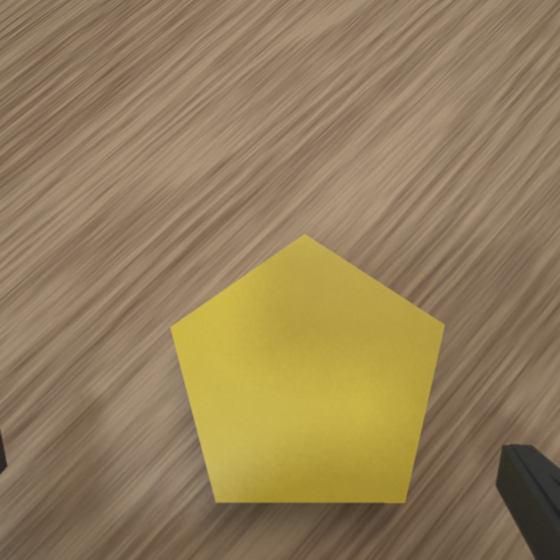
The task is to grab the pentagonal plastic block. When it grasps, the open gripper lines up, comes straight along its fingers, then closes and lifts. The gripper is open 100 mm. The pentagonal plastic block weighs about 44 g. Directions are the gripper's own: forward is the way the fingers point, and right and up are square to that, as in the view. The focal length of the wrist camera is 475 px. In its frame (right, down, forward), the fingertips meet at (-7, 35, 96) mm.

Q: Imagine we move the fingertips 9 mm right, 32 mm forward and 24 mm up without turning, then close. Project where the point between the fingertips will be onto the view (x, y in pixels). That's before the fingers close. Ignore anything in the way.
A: (296, 291)

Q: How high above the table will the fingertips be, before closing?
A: 23 mm

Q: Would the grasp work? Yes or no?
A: No

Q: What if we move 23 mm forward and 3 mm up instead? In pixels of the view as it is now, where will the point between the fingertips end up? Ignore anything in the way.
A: (256, 383)
